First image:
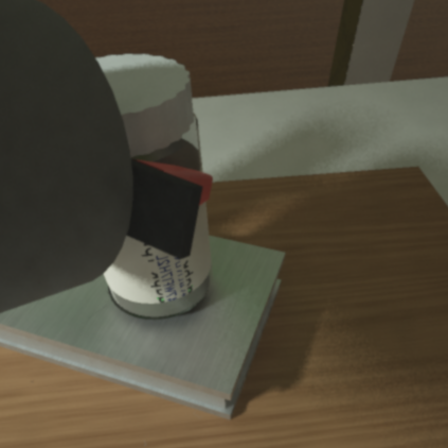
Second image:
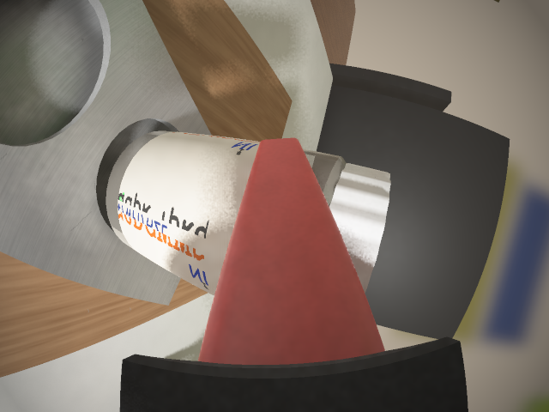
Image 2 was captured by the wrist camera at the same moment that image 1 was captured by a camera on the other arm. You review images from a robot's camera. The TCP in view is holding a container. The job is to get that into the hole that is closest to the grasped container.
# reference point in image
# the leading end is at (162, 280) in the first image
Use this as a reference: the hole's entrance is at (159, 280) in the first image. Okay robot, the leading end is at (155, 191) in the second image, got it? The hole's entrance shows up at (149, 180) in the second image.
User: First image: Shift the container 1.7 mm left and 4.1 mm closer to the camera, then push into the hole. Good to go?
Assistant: Not yet. That move goes the wrong way. Move the container 1.7 mm left and 4.1 mm farther from the camera. Then slide it straight in.
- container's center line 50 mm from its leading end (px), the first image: (140, 190)
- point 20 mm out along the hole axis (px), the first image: (152, 250)
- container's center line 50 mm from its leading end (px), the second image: (253, 223)
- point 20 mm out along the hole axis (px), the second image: (180, 191)
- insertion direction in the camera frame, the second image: [-0.91, -0.27, 0.32]
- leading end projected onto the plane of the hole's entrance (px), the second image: (151, 189)
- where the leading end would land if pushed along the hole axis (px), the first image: (163, 285)
